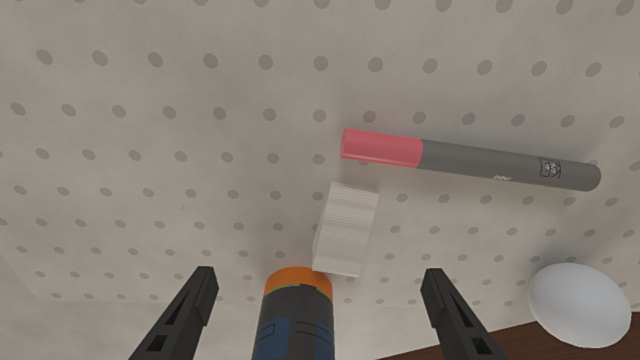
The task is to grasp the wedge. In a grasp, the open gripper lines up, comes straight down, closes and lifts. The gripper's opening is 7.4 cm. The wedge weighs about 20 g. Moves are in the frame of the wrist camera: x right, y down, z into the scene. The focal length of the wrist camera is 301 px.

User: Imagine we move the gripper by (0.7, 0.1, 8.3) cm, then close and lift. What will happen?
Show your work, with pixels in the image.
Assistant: Open fingertips: (272, 236) and (388, 237)
Their height above the table: 1.2 cm
Way in: clear.
The fingers overlap it by 0.9 cm from their tips.
Width at the pads: 3.1 cm
Once gripped, the pads press on it about 5° from head-on.
Weight: about 20 g
Center of mass: (341, 234), 0.1 cm horizontally from the middle of where it's gripped
The pads can hold that.
Answer: It's held firmly, and lifts cleanly.

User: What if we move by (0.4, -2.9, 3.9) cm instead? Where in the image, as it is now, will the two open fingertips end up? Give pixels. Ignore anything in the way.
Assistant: (252, 191) and (403, 192)

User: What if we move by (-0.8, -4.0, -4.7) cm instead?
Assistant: (97, 155) and (464, 158)

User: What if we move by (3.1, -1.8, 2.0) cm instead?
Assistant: (304, 218) and (478, 220)

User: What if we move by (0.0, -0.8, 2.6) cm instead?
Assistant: (236, 241) and (402, 242)

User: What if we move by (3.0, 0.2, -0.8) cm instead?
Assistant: (299, 291) and (522, 292)

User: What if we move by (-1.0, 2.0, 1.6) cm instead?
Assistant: (205, 313) and (384, 314)
